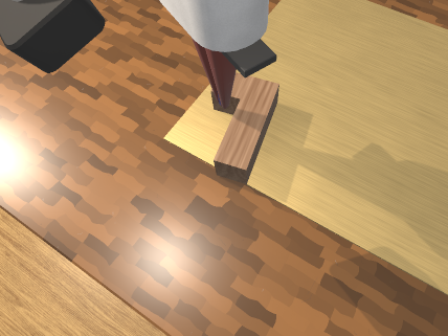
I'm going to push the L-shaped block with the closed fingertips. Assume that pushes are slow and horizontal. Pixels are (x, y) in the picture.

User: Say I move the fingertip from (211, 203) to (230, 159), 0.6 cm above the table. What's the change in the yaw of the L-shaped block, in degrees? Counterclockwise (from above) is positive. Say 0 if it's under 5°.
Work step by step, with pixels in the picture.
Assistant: In the picture, it goes mostly up.
The center of mass is at (244, 119). Projected to the push's height, it's at (244, 125).
The push's line passes through the center of mass.
Pushing up, through the center of mass, slides it with almost no turn.
Answer: 0
